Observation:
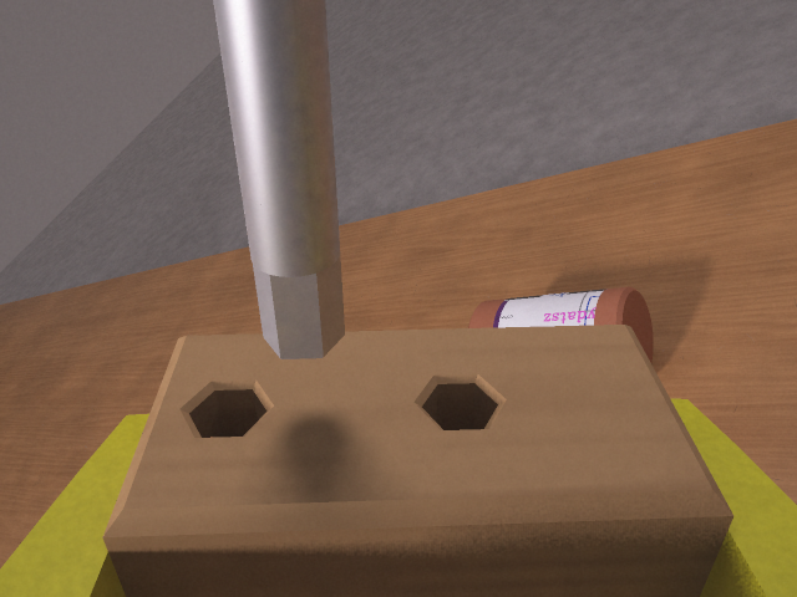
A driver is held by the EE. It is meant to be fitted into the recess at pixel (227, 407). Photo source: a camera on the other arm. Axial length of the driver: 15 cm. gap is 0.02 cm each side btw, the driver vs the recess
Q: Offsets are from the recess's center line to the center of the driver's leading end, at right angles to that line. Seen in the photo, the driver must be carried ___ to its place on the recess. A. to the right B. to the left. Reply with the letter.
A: B
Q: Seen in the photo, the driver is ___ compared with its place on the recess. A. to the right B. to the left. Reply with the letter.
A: A
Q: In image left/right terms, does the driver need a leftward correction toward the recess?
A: Yes
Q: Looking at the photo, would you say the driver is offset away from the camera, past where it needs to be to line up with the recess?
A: No
